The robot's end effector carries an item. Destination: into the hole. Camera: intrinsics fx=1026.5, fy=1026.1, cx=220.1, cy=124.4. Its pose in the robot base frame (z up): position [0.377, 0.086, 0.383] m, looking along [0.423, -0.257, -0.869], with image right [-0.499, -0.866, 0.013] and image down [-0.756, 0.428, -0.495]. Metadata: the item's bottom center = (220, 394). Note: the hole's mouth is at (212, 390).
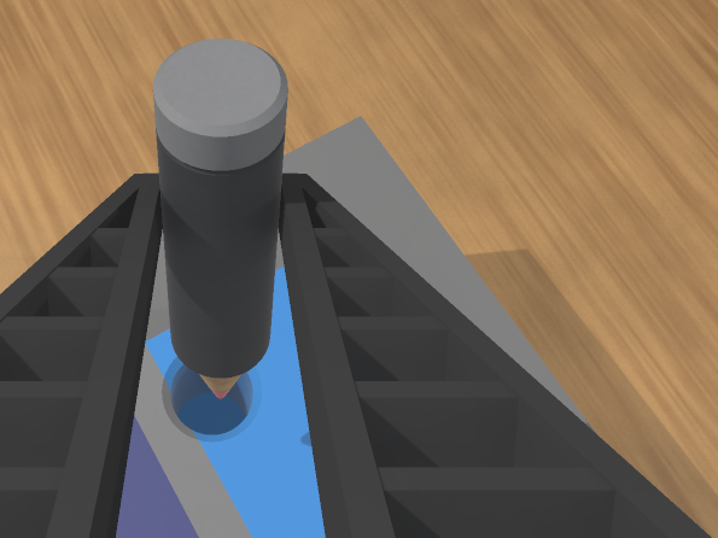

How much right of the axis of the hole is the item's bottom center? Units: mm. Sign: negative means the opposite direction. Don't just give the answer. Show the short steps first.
Bottom at (220, 394), hole at (212, 390)
Gap along the axis ≈ 26.0 mm
Pushed straight in, it lands at (218, 427)
Its miss has a component of 7.0 px right
Scale that way ≈ 4.69 px/mm
Offset = 7.0 / 4.69 = 1.5 mm
So: 1.5
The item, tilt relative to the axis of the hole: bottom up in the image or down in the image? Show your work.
Bottom at (220, 394)
50 mm back along its center line: (220, 242)
If it were straight, that would be at (225, 303)
The difference has a component of 63.3 px up in the image
At about 6.28 px/mm, that's 63.3 / 6.28 = 10.1 mm
Its back end leans asin(10.1 / 50) = 12° that way, so its bottom points down in the image
So: down
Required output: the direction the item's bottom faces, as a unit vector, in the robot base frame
[-0.18, 0.09, -0.98]
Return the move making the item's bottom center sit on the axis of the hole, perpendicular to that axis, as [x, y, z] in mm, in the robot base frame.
[7.4, -2.5, 0.0]
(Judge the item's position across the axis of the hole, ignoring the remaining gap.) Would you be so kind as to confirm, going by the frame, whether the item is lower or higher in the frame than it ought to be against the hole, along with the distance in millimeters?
Lower, 7.7 mm
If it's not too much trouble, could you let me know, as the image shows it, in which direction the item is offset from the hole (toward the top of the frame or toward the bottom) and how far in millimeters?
Toward the bottom of the frame, 7.7 mm
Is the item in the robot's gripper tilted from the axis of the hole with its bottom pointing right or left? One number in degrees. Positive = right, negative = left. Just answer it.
1
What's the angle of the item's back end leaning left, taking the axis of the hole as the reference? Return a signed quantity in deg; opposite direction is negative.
1
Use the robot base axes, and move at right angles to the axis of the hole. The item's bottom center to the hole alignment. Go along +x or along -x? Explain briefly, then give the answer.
Move right ≈ -1.5 mm, along [-0.50, -0.87, 0.00]
Move down in the image ≈ -7.7 mm, along [-0.87, 0.50, 0.00]
x: -1.5 × -0.5 + -7.7 × -0.87 = 7.4 mm
So: +x
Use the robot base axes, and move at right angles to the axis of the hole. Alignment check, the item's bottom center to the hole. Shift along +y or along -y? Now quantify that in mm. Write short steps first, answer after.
Move right ≈ -1.5 mm, along [-0.50, -0.87, 0.00]
Move down in the image ≈ -7.7 mm, along [-0.87, 0.50, 0.00]
y: -1.5 × -0.87 + -7.7 × 0.5 = -2.5 mm
So: -y, 2.5 mm
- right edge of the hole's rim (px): (253, 390)
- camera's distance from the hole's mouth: 22.8 cm
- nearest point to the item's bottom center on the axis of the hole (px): (212, 354)
